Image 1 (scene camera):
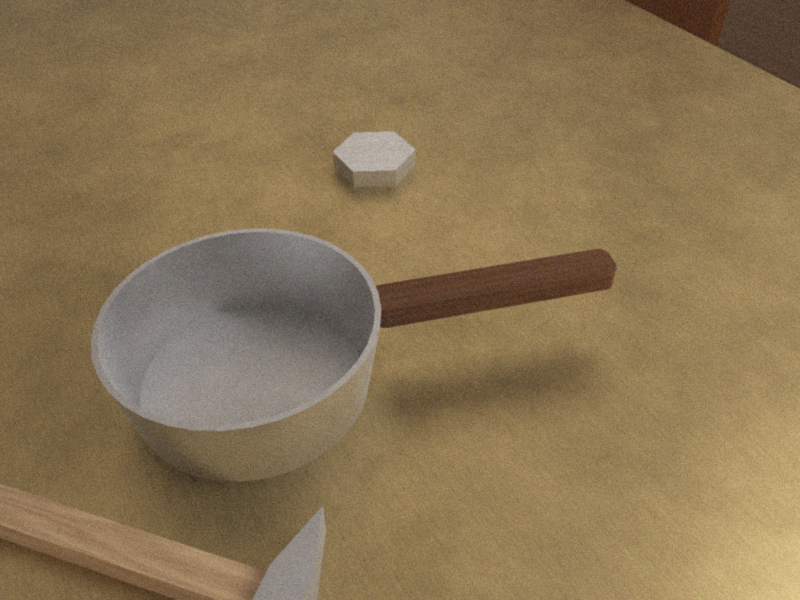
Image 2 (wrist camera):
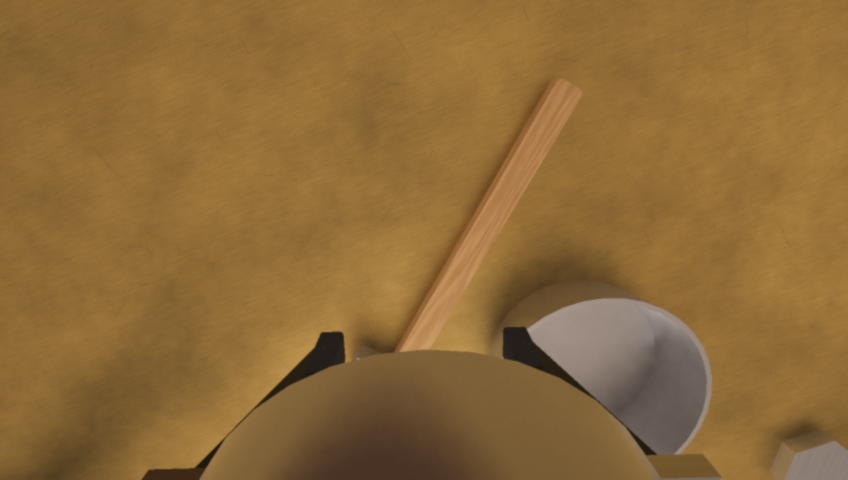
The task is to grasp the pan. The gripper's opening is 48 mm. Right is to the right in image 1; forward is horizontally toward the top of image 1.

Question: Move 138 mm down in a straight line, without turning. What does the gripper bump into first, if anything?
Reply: Nothing
